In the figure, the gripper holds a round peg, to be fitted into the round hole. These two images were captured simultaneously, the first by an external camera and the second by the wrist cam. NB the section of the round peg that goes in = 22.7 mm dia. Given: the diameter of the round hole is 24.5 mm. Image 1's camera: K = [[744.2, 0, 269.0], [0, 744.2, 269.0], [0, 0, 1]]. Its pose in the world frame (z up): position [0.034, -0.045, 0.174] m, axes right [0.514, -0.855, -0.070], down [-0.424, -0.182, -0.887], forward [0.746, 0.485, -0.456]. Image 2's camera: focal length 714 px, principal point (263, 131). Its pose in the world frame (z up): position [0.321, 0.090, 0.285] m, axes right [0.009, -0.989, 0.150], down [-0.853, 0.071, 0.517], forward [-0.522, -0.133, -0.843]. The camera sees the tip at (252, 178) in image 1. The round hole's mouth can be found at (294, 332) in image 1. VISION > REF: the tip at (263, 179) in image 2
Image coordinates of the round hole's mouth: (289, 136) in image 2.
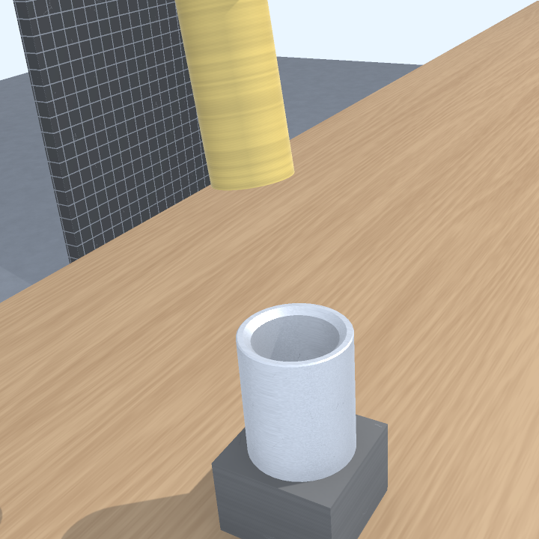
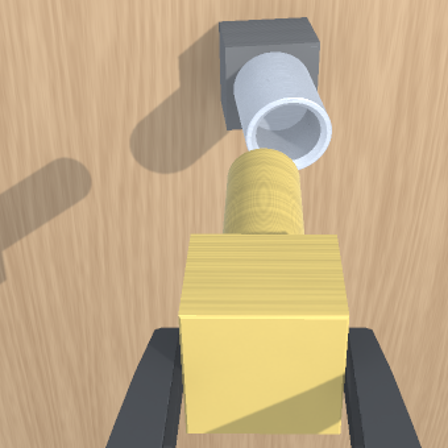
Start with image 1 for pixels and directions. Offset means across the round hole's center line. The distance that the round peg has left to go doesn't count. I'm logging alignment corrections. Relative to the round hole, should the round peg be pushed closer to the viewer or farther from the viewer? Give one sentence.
It should be pushed closer to the viewer.
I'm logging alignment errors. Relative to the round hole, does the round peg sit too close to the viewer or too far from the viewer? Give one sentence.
It sits too far from the viewer.
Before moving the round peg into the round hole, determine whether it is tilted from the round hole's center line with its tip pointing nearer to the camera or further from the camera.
nearer
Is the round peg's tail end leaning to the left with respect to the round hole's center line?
yes
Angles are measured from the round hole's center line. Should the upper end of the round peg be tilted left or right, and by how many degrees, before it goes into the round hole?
Right, 5 degrees
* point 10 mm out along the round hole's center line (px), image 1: (292, 300)
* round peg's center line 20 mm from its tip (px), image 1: (239, 103)
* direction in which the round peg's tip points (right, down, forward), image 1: [0.16, 0.93, 0.33]
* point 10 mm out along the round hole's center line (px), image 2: (294, 151)
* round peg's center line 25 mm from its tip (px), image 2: (263, 226)
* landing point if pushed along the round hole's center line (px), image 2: (247, 117)
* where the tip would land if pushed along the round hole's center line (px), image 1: (263, 304)
